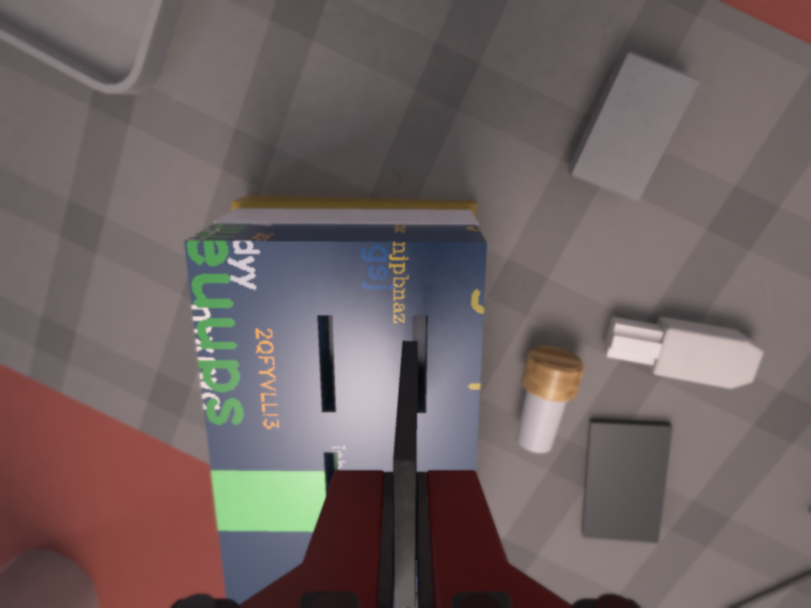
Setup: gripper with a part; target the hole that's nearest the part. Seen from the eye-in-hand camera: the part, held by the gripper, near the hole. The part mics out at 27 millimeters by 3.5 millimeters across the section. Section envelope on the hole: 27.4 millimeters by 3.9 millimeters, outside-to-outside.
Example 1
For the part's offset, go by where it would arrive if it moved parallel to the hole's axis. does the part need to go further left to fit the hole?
no

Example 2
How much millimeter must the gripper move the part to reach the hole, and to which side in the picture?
2.5 mm to the right

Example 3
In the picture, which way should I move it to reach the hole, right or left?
right
